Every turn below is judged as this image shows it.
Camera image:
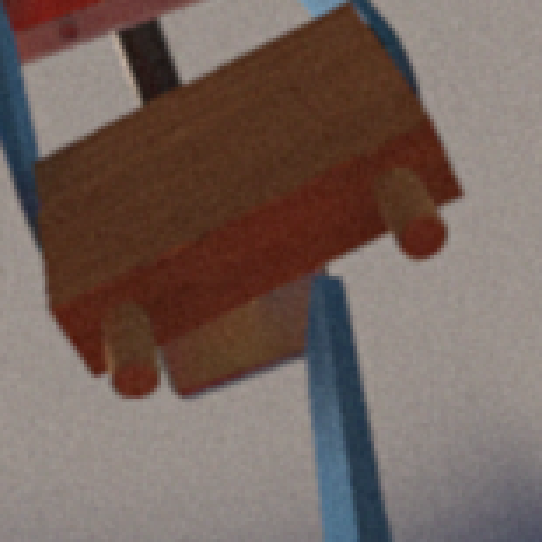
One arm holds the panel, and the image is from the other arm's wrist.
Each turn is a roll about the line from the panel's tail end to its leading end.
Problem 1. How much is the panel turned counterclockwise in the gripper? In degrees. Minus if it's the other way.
10
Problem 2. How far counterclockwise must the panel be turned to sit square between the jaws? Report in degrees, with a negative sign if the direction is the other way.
-10
